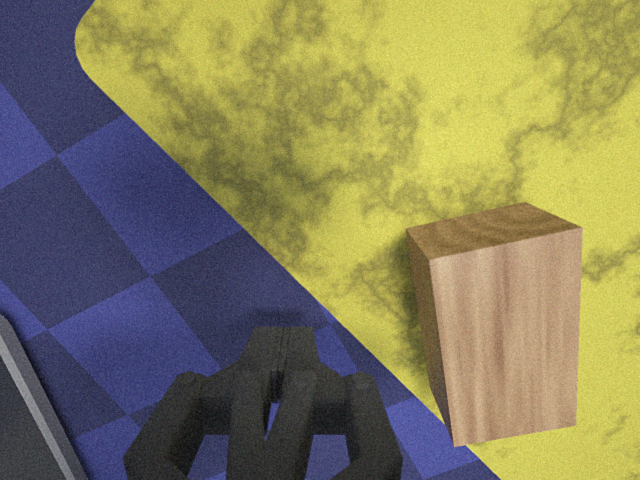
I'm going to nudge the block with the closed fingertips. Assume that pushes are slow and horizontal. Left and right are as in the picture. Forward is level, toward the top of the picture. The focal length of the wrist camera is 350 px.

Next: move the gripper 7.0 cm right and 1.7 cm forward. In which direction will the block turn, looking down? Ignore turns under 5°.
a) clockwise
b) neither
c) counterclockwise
a
